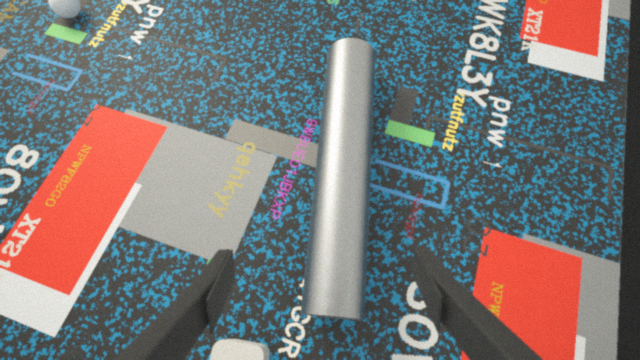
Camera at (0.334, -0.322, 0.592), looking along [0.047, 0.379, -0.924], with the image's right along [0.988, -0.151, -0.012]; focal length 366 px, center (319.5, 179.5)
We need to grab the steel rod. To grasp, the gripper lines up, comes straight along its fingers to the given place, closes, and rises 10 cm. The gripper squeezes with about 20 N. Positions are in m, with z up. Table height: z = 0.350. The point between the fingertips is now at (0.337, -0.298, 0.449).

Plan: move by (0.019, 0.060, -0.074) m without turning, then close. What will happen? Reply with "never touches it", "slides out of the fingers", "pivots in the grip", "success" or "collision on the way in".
slides out of the fingers

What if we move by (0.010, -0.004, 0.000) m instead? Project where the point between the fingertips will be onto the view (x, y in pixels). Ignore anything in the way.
(352, 267)

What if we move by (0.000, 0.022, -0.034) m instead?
(316, 229)
